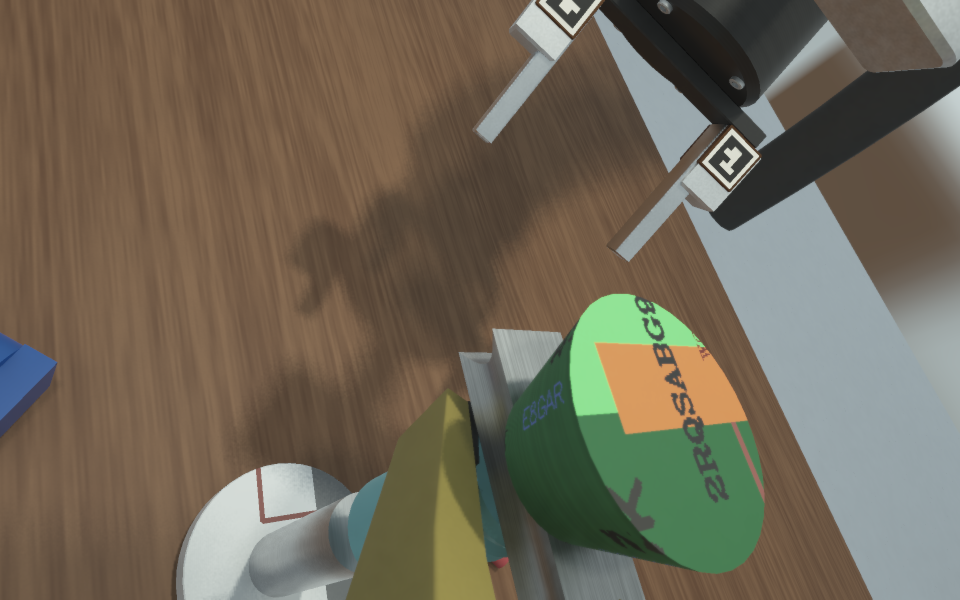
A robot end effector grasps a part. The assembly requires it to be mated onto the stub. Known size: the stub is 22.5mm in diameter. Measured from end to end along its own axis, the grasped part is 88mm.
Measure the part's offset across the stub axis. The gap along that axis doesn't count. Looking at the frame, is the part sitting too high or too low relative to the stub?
Too low

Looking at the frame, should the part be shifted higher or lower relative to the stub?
Higher

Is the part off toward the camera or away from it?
toward

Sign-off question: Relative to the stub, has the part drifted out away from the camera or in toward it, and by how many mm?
In toward the camera, 4.4 mm
